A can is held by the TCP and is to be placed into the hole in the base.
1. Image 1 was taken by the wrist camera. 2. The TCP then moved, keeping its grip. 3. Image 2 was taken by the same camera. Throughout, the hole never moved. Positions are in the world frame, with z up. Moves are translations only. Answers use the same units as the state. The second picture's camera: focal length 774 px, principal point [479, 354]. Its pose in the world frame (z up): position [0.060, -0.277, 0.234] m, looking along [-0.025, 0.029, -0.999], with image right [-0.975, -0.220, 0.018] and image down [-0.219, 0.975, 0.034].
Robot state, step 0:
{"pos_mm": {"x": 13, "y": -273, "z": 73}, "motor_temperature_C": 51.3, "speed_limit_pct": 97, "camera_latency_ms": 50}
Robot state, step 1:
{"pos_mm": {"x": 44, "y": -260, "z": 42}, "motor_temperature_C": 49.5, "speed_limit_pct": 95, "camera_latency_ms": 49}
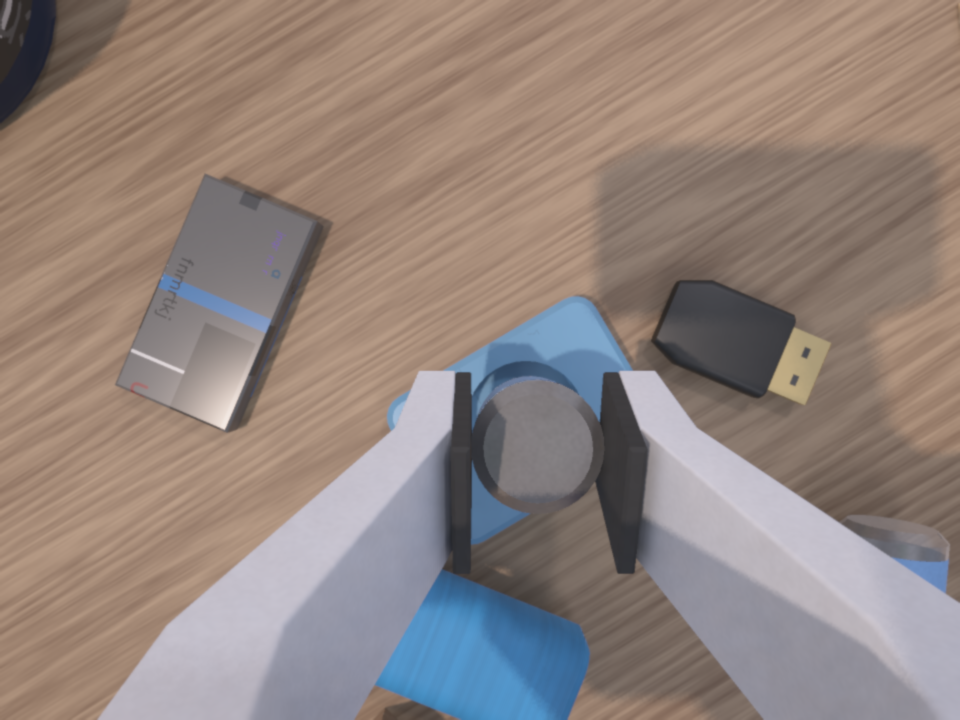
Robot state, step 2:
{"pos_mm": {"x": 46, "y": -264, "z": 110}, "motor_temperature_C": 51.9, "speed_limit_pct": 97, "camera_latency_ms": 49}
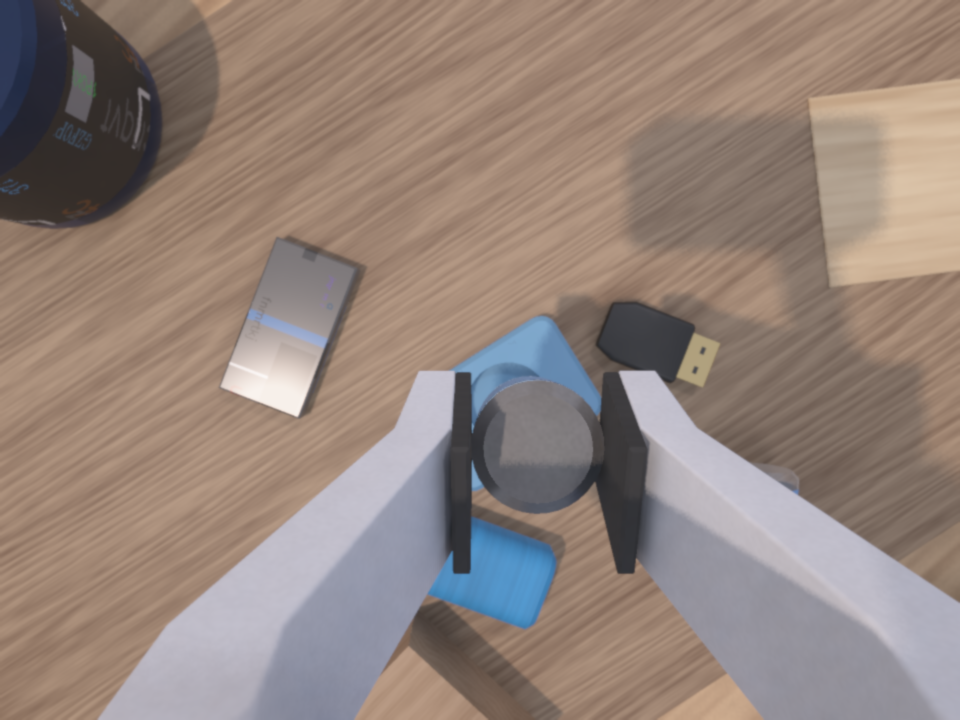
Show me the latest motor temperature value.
51.9 C
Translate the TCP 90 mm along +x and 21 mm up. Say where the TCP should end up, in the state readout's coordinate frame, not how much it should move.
{"x": 136, "y": -264, "z": 131}
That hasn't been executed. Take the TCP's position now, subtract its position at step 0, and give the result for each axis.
{"x": 33, "y": 9, "z": 37}
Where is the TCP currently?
{"x": 46, "y": -264, "z": 110}
